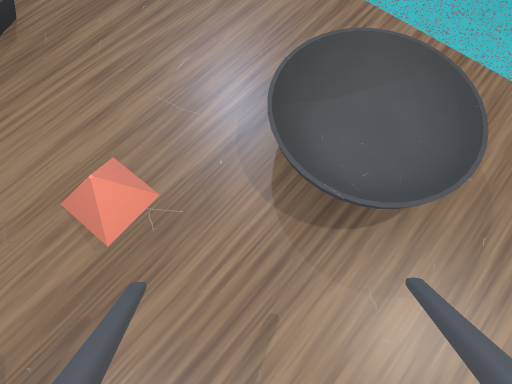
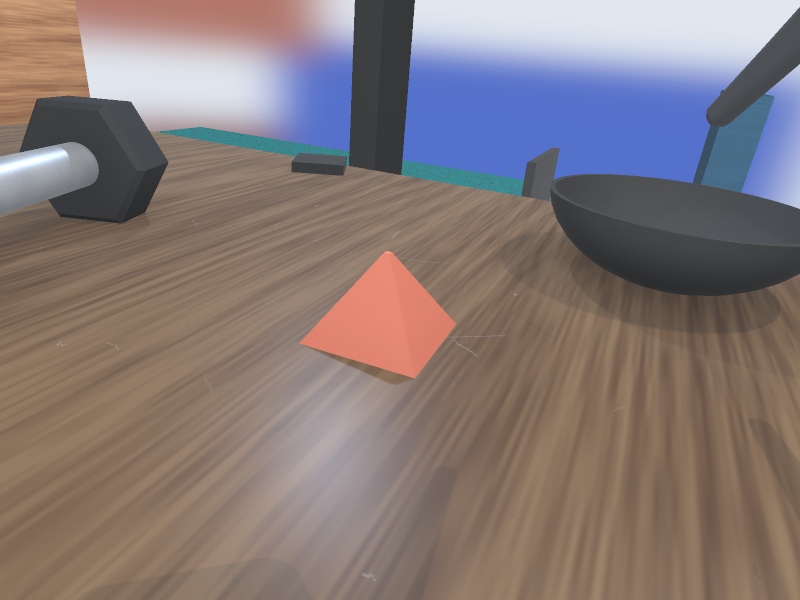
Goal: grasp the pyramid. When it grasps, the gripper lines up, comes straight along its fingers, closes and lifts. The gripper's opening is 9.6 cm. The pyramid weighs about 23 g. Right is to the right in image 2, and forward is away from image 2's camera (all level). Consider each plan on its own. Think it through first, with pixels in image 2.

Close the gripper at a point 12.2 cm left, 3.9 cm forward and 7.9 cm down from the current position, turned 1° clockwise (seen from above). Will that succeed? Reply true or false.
Open fingertips: (249, 312) and (495, 300)
Their height above the table: 1.3 cm
Way in: clear.
The fingers overlap it by 1.3 cm from their tips.
They meet a corner or a slope.
That's too steep for friction to hold.
Answer: false

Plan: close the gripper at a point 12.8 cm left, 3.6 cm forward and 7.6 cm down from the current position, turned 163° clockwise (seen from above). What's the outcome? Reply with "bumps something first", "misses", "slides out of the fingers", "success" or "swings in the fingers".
Open fingertips: (237, 328) and (464, 281)
Their height above the table: 1.6 cm
Way in: clear.
The fingers overlap it by 1.5 cm from their tips.
They meet a corner or a slope.
That's too steep for friction to hold.
Answer: slides out of the fingers
